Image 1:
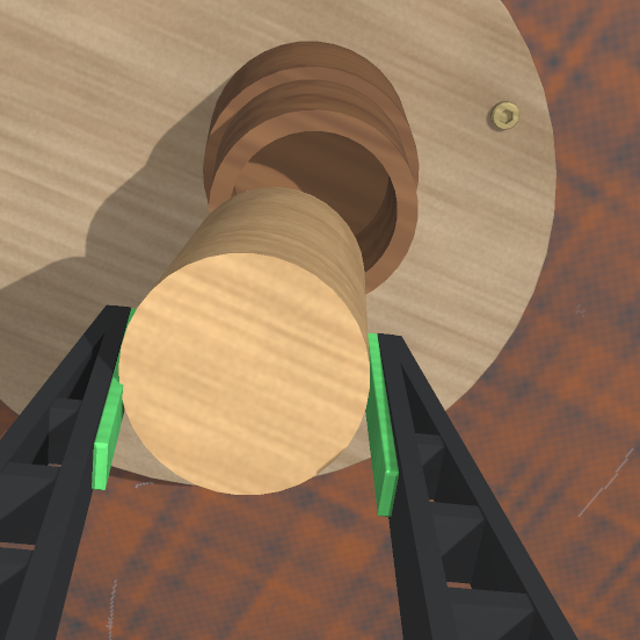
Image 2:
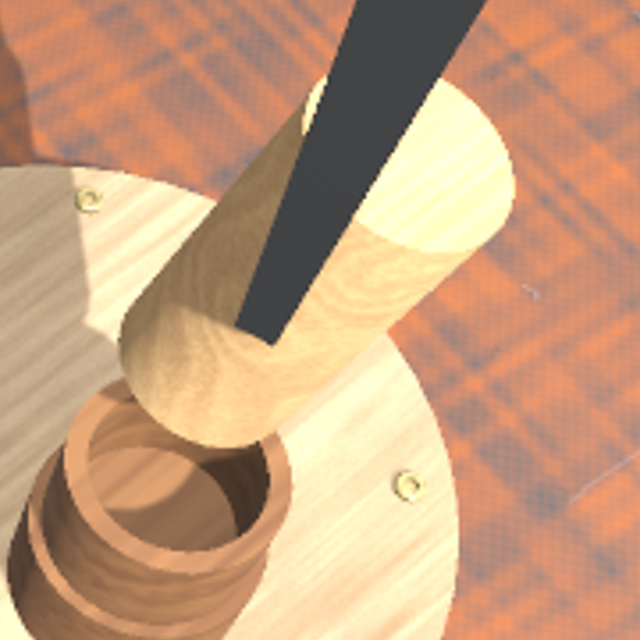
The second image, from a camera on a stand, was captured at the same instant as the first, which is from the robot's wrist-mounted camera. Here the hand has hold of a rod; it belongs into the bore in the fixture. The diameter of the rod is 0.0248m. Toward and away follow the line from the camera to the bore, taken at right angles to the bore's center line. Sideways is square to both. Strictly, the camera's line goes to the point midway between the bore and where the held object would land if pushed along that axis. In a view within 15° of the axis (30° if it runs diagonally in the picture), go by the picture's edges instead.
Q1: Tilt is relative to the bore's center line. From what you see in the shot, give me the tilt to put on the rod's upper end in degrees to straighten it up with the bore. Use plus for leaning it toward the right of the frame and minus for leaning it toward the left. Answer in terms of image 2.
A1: -11°
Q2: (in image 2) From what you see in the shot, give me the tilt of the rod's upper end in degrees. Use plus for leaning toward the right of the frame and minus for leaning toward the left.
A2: 11°
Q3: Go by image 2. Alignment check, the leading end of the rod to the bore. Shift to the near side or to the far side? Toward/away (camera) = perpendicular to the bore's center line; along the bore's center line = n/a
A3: Near side
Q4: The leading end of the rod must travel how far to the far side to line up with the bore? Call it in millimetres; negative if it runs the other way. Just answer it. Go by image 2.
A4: -6
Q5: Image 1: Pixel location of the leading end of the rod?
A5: [274, 276]
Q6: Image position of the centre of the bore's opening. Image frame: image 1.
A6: [313, 213]
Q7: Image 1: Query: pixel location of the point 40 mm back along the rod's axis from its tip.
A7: [251, 352]
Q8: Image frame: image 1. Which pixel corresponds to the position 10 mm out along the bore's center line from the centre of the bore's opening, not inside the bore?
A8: [315, 236]
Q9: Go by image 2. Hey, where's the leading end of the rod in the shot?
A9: [206, 362]
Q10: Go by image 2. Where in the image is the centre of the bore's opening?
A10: [178, 469]
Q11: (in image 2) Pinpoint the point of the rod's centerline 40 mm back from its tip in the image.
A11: [365, 199]
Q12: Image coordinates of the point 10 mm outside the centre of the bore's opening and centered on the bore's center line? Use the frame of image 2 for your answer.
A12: [196, 434]
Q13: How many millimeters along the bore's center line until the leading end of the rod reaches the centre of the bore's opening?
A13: 18 mm
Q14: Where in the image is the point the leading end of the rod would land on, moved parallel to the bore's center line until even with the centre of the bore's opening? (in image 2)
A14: [173, 428]
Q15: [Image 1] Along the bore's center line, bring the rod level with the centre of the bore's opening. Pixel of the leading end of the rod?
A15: [275, 230]
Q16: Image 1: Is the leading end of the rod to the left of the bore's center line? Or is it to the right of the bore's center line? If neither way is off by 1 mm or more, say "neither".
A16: Left
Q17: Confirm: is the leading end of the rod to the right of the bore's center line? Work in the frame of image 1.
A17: No
